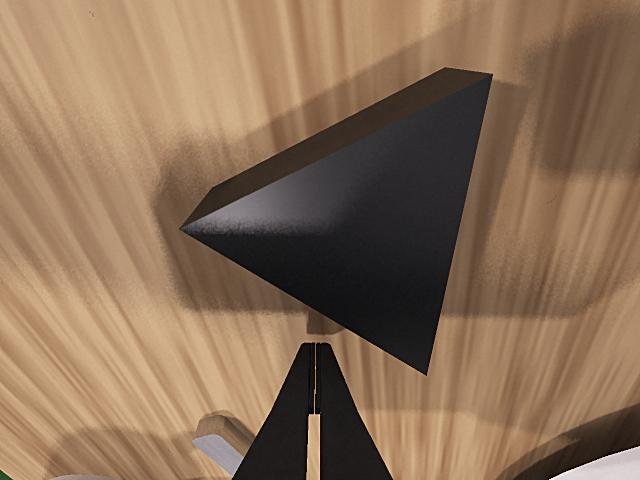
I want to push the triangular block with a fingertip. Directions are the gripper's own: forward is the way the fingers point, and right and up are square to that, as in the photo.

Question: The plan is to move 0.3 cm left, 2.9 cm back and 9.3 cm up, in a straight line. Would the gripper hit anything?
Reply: Yes
